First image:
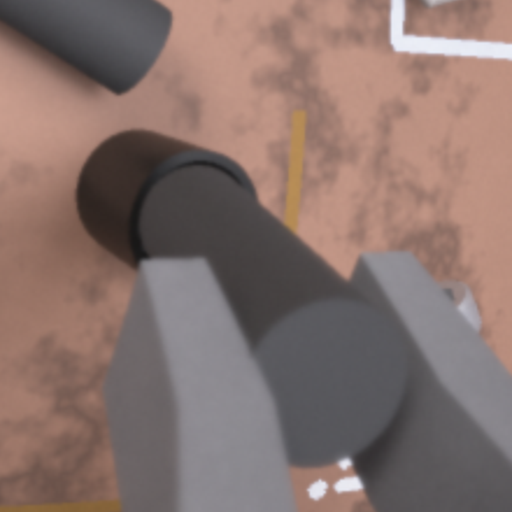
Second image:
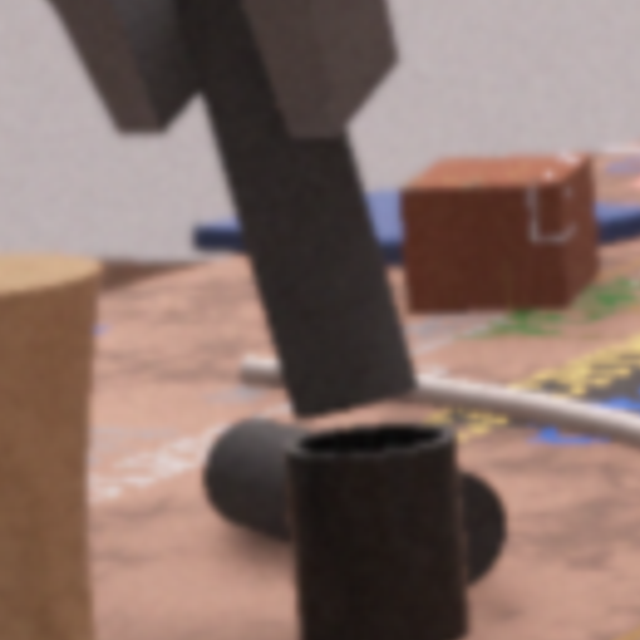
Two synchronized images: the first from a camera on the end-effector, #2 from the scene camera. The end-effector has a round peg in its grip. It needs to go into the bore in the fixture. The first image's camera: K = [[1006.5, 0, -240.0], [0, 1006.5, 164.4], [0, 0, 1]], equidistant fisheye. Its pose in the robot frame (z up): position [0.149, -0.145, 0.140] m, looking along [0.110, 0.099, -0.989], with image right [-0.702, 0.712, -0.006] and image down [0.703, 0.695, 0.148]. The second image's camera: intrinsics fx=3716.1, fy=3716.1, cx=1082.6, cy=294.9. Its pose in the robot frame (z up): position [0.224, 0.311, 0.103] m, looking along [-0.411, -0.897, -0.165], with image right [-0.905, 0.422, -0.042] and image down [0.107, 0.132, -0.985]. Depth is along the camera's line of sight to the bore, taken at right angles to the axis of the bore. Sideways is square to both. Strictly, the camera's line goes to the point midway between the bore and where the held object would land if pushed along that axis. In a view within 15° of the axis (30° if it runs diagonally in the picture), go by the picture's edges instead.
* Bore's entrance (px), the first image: (196,223)
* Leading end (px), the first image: (194,222)
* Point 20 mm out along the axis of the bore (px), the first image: (267,260)
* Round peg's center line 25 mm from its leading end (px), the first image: (246,285)
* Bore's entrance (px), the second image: (370,438)
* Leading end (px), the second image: (356,402)
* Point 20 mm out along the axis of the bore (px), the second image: (356,260)
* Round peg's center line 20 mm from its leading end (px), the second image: (307,228)
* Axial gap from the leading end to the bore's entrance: 3.9 mm
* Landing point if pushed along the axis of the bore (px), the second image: (359,436)
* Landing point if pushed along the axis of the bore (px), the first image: (182,216)
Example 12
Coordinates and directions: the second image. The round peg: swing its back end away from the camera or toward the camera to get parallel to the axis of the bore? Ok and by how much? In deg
3° toward
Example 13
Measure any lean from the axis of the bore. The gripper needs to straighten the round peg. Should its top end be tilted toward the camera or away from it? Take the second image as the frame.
toward
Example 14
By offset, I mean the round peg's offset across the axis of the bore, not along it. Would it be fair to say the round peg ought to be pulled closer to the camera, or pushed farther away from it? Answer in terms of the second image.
pulled
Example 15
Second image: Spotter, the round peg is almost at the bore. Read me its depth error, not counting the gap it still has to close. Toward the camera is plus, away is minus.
-1.9 mm
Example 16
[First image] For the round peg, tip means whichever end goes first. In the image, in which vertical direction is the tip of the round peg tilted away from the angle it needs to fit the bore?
Up
